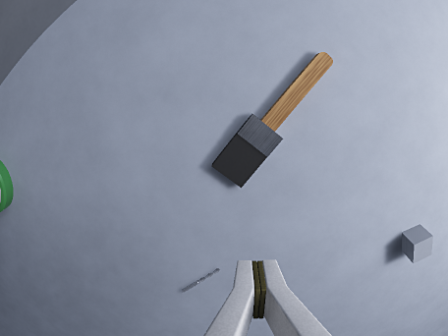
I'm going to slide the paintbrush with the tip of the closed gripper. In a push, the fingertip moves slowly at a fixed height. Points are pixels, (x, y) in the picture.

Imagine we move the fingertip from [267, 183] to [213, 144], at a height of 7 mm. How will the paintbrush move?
It slides, and turns clockwise by about 35° (seen from above).

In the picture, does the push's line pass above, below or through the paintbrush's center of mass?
Below it

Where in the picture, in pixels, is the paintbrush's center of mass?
[267, 125]

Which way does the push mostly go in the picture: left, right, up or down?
left
